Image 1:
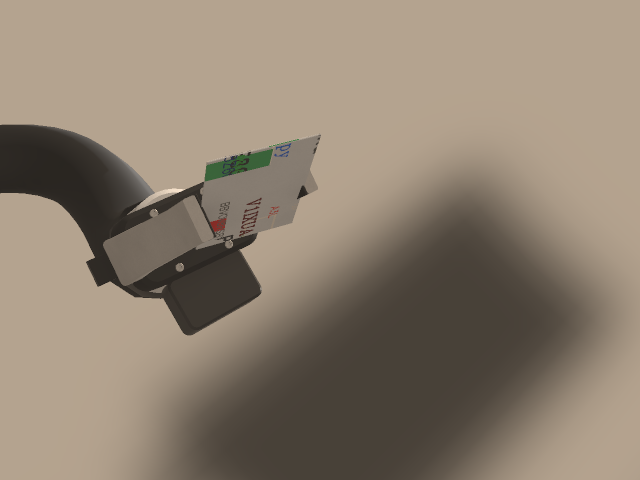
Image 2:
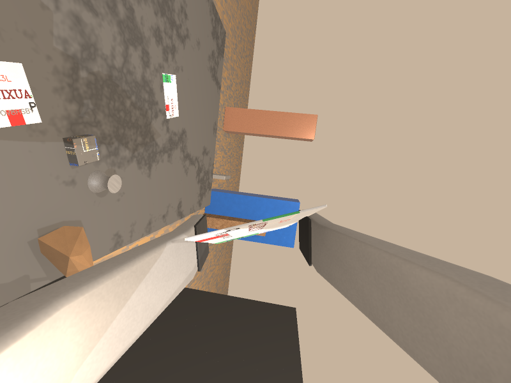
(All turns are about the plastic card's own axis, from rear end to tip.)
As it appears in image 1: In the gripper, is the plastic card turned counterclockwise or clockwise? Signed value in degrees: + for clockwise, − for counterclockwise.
+11

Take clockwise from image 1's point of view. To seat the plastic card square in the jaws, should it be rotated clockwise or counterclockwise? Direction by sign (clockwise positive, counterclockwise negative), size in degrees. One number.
-11

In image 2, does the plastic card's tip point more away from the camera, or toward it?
away
